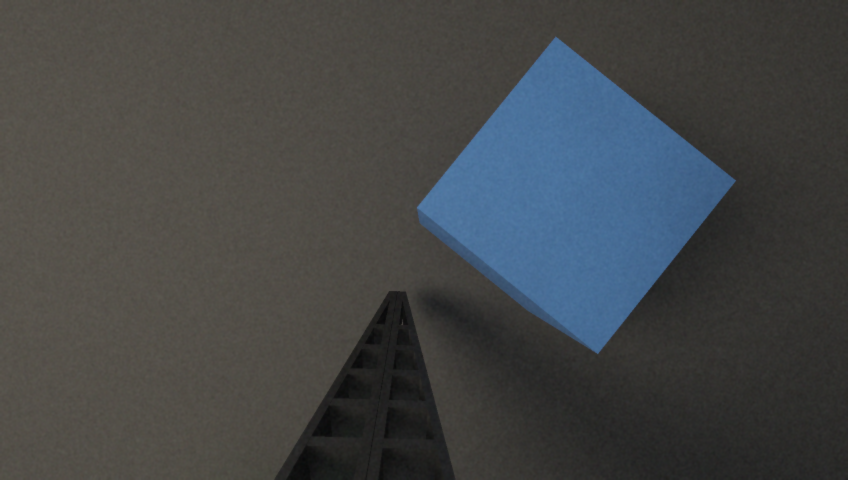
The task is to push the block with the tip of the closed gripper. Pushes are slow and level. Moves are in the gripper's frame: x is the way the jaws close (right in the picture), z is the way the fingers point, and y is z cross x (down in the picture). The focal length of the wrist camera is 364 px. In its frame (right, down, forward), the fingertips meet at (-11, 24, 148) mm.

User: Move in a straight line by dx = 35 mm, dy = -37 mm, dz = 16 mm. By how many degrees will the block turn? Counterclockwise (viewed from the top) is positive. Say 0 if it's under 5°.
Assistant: -20

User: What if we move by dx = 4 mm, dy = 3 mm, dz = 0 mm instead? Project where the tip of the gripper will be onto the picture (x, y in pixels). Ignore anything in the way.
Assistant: (408, 305)
